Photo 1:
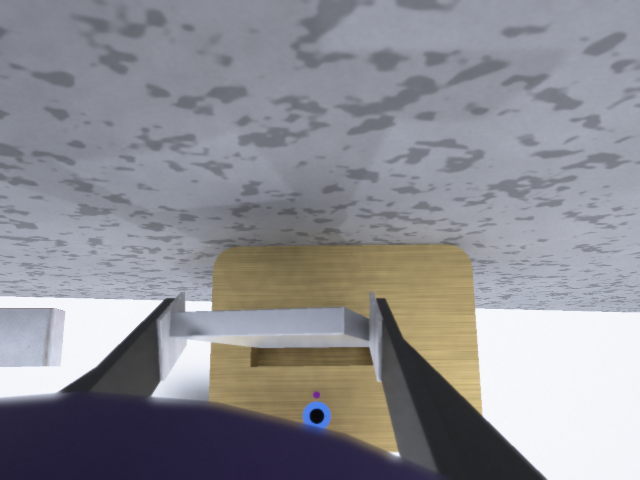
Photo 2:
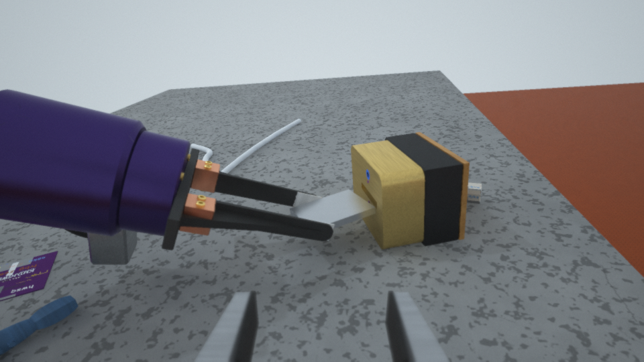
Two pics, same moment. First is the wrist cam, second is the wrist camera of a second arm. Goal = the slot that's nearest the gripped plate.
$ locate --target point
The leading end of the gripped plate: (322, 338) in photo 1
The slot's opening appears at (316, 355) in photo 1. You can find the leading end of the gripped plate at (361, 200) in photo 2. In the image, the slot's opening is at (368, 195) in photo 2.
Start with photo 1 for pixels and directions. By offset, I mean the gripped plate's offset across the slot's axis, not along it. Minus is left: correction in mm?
-2 mm

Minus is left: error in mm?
2 mm

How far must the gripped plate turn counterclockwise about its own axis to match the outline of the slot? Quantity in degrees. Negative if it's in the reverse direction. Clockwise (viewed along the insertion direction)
1

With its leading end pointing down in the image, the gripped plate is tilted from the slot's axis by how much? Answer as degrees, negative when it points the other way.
1

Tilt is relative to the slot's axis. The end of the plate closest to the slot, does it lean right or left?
It leans right.

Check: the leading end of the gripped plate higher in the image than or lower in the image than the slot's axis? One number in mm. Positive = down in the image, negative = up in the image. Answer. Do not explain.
-5

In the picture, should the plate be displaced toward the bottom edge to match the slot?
Yes
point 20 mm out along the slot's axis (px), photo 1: (315, 353)
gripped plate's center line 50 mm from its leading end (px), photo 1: (255, 323)
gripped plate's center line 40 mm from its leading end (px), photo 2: (315, 216)
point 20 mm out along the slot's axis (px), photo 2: (343, 199)
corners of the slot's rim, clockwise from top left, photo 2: (361, 181), (376, 202), (377, 209), (361, 188)
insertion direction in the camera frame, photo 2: [0.98, -0.16, 0.14]
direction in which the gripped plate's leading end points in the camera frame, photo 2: [0.88, -0.27, 0.38]
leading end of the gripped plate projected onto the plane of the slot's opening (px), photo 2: (368, 199)
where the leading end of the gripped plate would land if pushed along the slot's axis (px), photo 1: (322, 338)

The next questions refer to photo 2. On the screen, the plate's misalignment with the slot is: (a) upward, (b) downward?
(b) downward
